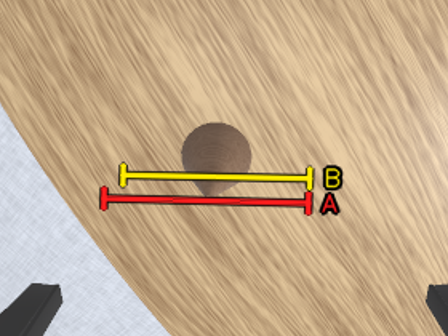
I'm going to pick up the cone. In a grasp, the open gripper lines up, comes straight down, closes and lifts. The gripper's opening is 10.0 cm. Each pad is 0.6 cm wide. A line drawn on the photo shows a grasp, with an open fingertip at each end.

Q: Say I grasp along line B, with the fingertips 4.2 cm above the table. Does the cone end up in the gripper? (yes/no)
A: yes
